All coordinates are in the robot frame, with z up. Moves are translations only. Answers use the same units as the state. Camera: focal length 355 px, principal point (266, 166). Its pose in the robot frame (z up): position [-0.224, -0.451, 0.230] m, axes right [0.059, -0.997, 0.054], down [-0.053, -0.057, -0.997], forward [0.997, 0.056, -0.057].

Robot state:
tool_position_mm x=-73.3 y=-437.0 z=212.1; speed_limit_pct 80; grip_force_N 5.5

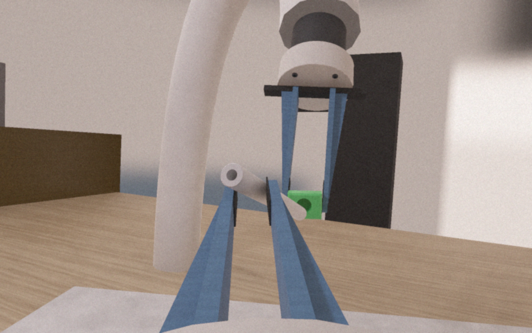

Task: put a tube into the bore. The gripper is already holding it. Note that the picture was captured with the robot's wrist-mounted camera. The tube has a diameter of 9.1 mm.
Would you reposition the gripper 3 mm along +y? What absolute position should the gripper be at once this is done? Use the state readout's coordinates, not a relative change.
x=-73.3 y=-434.0 z=212.1
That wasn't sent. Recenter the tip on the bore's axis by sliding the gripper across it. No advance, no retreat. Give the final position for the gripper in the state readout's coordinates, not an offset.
x=-73.4 y=-439.3 z=212.1
